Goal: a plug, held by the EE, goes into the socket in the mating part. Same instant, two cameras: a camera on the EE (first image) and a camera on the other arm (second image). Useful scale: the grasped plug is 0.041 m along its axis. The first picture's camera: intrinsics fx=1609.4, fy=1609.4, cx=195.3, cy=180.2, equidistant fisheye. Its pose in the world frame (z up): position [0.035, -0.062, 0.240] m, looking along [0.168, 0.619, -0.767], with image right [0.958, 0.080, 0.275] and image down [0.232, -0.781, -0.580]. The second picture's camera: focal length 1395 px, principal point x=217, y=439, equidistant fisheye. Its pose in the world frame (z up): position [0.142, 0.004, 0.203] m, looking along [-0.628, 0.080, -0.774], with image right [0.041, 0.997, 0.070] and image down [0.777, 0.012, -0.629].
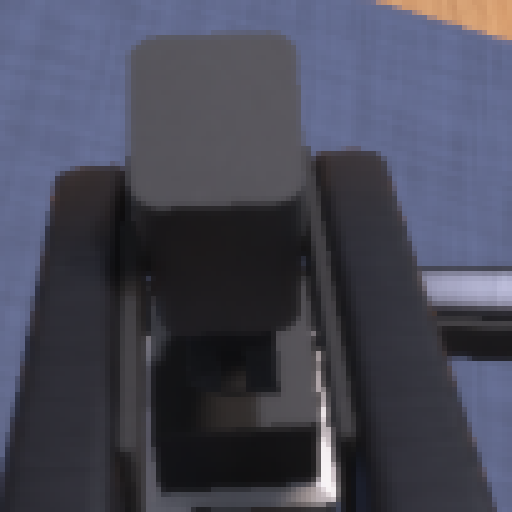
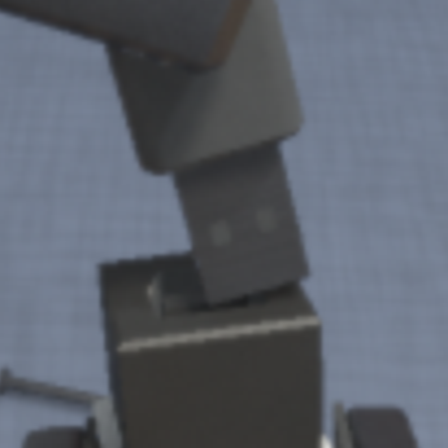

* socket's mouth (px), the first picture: x=231, y=351
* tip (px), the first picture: x=230, y=306
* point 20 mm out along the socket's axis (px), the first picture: x=224, y=232
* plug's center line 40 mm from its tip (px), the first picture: x=214, y=120
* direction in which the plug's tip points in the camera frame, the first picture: [0.05, 0.37, 0.93]
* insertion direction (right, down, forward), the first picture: [0.05, 0.54, 0.84]
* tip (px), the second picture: x=252, y=272
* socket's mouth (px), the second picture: x=203, y=288
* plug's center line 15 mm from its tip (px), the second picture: x=205, y=94
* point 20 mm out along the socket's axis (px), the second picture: x=188, y=38
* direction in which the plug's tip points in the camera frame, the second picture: [0.24, 0.80, 0.55]
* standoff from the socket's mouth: 1 mm
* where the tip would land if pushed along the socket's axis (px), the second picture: x=252, y=282
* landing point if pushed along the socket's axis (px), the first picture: x=231, y=311
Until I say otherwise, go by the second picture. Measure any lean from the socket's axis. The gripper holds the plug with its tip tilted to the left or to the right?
The tip is tilted to the right.
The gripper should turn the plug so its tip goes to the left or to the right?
So the tip goes to the left.
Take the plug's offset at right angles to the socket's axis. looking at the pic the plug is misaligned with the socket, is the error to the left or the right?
to the right
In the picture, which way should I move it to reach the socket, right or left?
left
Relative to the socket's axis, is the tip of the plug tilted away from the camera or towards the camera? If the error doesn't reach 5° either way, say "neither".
neither
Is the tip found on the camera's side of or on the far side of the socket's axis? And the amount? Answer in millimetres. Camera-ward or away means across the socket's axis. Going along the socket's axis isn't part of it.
0 mm
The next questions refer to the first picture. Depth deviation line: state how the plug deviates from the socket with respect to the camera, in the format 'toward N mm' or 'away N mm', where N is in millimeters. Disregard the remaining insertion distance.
away 4 mm
